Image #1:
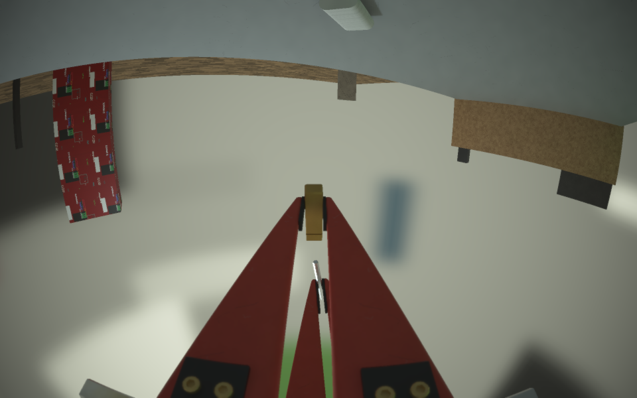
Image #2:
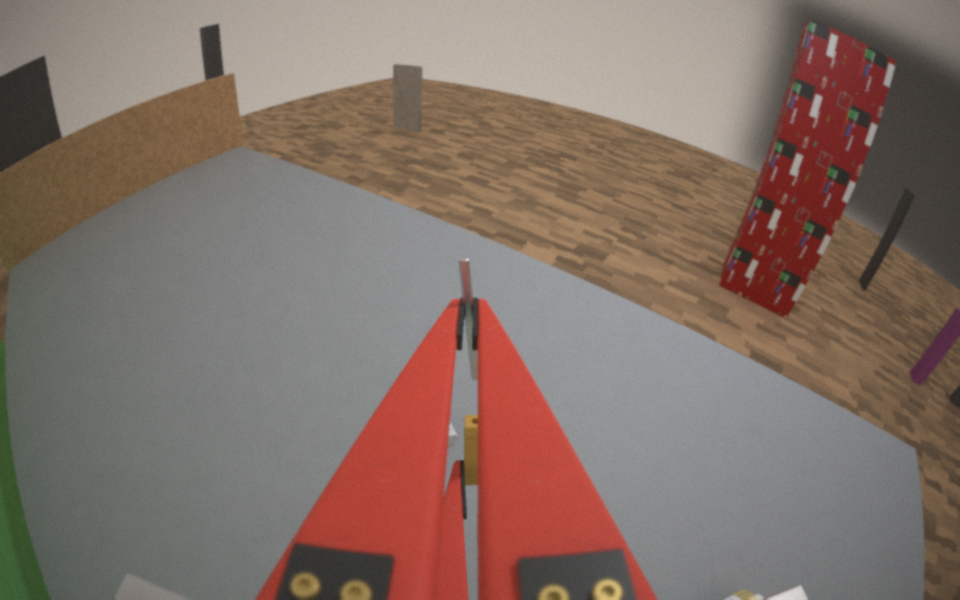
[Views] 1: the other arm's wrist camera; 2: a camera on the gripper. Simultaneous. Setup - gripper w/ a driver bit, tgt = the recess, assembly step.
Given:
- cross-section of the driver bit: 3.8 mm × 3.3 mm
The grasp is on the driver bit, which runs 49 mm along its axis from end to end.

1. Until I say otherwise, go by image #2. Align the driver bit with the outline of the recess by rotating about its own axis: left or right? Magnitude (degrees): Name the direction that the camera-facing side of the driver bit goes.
Can't tell exactly from this view: probably between 11° left and 33° right. I'd look again from closer, or from another side.

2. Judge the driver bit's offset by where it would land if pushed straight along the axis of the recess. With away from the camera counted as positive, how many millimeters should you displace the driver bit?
2.2 mm

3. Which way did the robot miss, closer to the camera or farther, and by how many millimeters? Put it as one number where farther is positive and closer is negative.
-2.2 mm
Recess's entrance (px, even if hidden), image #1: (314, 235)
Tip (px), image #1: (315, 261)
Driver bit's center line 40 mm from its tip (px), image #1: (321, 292)
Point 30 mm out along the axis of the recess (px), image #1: (314, 265)
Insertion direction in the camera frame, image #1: [0.01, -0.79, -0.61]
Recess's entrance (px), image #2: (476, 420)
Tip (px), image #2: (476, 378)
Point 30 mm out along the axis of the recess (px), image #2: (477, 360)
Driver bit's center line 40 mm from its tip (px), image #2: (466, 283)
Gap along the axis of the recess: 23.2 mm
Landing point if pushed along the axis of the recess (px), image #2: (474, 423)
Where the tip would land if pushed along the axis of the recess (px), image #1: (315, 238)
